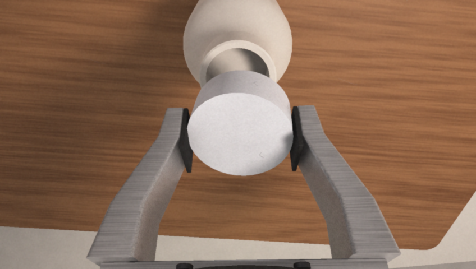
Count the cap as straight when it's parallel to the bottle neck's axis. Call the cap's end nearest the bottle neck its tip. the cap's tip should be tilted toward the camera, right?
no
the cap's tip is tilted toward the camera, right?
yes
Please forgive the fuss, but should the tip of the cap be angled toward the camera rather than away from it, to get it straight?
No
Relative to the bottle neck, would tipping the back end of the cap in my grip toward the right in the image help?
Yes
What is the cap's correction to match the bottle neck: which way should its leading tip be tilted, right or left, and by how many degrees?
Left, 5 degrees
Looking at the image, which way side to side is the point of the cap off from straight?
Right
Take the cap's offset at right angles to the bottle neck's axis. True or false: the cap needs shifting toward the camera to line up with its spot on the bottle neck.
True
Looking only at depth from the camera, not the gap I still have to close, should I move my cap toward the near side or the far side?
Toward the near side.
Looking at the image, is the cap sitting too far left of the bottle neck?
No
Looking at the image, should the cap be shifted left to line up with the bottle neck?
Yes
